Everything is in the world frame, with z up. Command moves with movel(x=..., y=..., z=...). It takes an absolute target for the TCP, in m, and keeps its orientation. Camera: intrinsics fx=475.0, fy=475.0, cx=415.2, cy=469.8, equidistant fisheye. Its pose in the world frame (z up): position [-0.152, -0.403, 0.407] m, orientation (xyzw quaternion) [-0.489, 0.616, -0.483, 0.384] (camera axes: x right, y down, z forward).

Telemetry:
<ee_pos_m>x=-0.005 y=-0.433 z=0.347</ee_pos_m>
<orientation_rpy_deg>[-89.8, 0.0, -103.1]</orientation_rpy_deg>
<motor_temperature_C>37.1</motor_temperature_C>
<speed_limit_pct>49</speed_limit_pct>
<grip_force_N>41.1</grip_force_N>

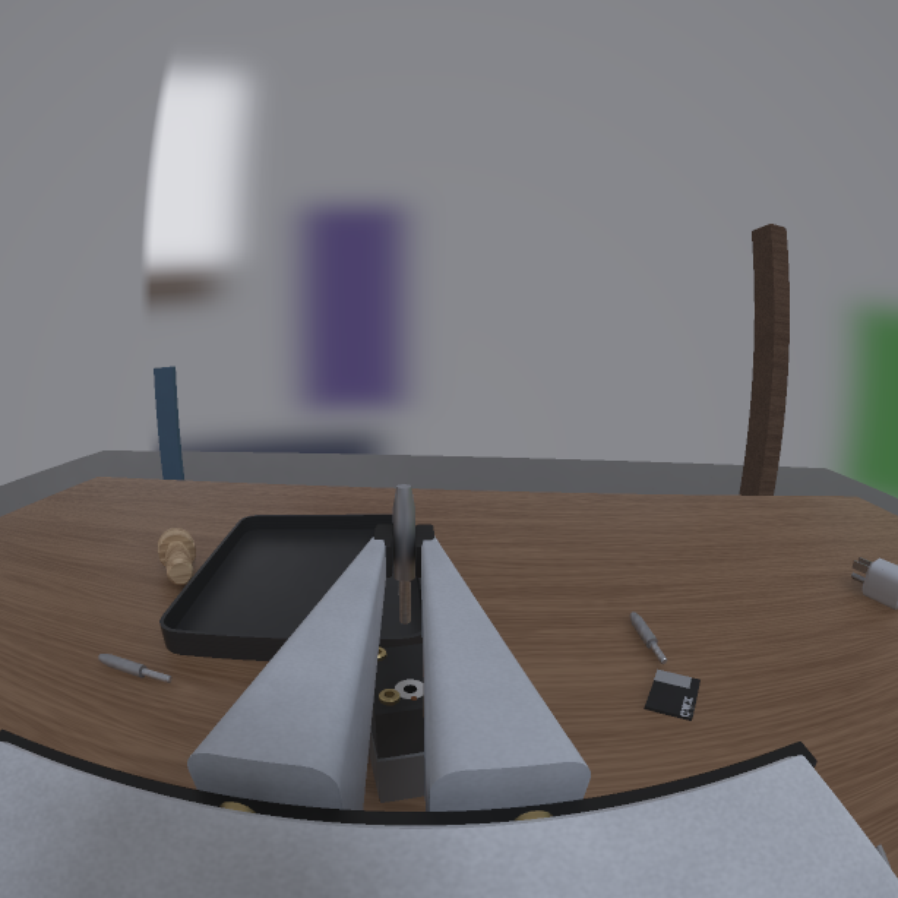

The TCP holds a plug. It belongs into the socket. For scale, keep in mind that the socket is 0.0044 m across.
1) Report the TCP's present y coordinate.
-0.433 m
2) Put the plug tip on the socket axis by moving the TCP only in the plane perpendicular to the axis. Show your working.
Now at x=-0.005 y=-0.433 z=0.347
Move by x=-0.023 y=0.003 z=0.000
x: -0.005 - 0.023 = -0.028
y: -0.433 + 0.003 = -0.430
z: 0.347 + 0.000 = 0.347
So: movel(x=-0.028, y=-0.430, z=0.347)
